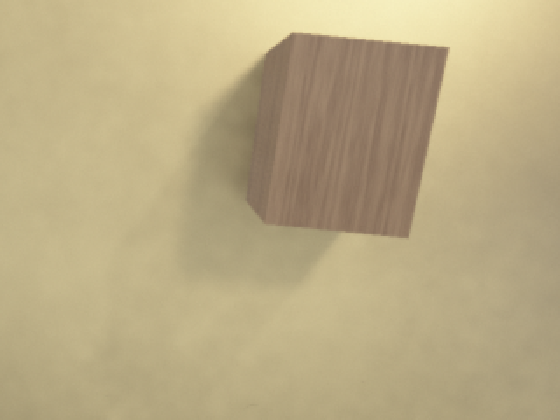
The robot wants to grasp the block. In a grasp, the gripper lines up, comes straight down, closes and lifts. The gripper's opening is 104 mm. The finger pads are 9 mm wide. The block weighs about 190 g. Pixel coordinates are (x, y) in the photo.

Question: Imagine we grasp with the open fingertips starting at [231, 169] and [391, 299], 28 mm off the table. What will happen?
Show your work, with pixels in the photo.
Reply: Way in: clear.
The fingers overlap it by 45 mm from their tips.
They meet a corner or a slope.
That's too steep for friction to hold.
Answer: It slips out as the fingers close.
